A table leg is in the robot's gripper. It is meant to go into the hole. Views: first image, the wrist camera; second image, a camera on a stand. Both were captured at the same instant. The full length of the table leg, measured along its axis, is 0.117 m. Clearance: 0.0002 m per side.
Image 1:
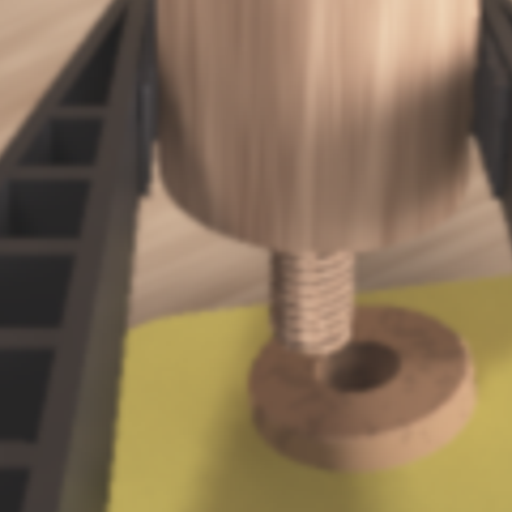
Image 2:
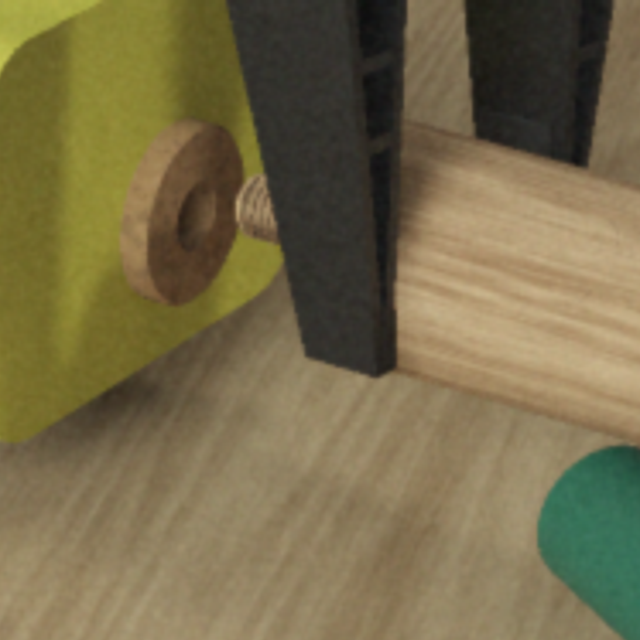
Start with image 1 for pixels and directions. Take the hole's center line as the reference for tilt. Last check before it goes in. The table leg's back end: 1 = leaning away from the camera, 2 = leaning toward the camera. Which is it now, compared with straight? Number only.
2
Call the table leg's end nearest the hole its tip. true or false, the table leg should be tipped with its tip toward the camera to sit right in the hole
true
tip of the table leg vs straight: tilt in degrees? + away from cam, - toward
+4°
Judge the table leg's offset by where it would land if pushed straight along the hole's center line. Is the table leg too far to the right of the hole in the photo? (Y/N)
N
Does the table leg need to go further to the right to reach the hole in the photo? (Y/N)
Y
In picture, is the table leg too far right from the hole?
No
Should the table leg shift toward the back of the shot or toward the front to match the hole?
Toward the back
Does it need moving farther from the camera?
Yes.
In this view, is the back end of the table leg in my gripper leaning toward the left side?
No
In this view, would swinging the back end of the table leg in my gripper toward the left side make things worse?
No
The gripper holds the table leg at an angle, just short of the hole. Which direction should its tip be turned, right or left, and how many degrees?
Right, 8 degrees
